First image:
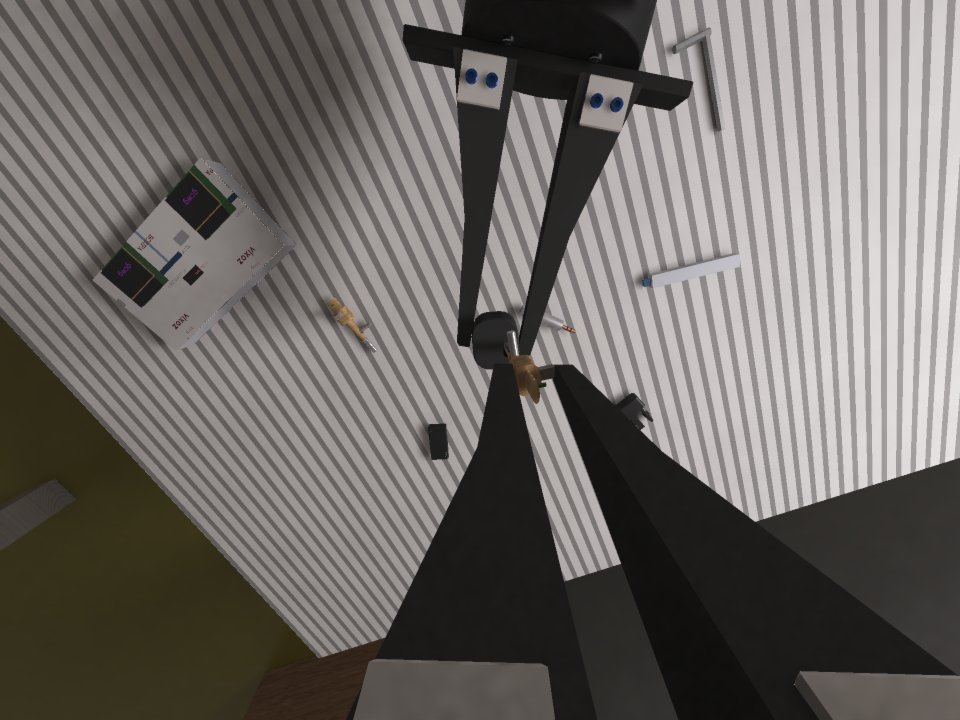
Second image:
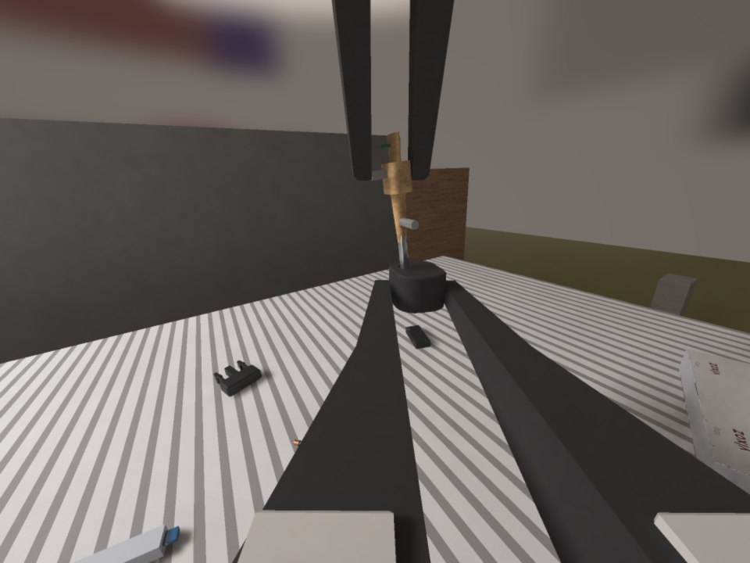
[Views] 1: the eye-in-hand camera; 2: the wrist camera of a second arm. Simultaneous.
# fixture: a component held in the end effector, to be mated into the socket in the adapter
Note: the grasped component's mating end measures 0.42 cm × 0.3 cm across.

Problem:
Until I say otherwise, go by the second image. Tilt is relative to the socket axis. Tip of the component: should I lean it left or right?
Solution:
Left.

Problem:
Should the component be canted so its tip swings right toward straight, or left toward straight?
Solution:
Left

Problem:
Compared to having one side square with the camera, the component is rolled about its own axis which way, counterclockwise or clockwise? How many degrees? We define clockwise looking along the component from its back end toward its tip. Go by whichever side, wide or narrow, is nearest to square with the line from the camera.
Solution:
Can't tell exactly from this view: probably between 4° counterclockwise and 53° counterclockwise. A closer look or another angle would help.

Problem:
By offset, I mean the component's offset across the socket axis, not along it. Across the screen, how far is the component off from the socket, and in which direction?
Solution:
1.0 mm to the right

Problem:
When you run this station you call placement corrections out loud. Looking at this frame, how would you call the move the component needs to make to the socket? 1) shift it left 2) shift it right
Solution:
1

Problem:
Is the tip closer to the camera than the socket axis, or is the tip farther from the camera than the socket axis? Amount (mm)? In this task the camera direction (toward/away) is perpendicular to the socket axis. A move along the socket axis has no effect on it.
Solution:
3.0 mm closer

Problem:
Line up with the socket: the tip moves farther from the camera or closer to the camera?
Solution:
Farther

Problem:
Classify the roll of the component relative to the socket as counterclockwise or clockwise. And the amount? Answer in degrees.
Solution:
Can't tell exactly from this view: somewhere between 8° clockwise and 20° counterclockwise. I'd look again from closer, or from another side.

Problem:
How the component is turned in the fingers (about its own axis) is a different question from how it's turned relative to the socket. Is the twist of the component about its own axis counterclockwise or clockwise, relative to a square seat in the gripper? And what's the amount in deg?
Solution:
Hard to tell from this view: probably between 6° counterclockwise and 35° counterclockwise. I'd look again from closer, or from another side.

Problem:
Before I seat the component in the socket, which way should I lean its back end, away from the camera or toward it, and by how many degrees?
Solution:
Away from the camera, by 3 degrees.

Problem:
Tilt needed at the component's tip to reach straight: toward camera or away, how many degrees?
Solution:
Toward, 3°
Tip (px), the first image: (507, 346)
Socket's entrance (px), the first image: (507, 352)
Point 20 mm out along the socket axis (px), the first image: (509, 367)
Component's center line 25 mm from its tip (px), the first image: (517, 363)
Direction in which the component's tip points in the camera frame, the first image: [-0.10, -0.32, 0.94]
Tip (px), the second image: (404, 267)
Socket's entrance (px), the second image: (402, 266)
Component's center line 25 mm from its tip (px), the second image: (399, 211)
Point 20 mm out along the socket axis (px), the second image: (403, 222)
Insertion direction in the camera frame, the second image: [0.01, 0.94, 0.34]
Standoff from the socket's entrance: 0.3 mm
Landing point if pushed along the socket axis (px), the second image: (404, 268)
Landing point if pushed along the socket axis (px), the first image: (506, 346)
